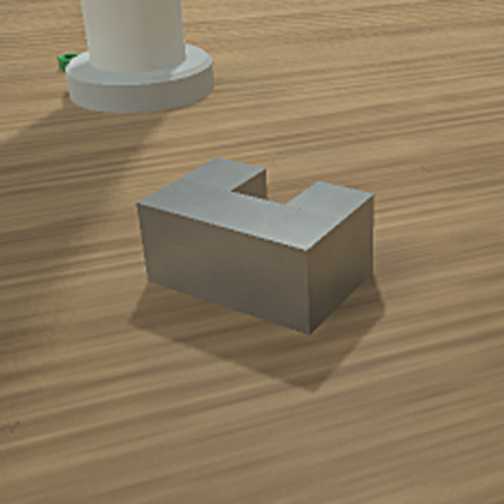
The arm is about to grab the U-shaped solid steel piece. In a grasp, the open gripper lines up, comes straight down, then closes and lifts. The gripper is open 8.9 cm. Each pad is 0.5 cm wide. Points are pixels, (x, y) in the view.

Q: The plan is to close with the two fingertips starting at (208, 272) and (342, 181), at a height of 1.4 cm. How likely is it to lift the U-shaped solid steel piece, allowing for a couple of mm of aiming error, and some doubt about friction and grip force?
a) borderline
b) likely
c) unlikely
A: a
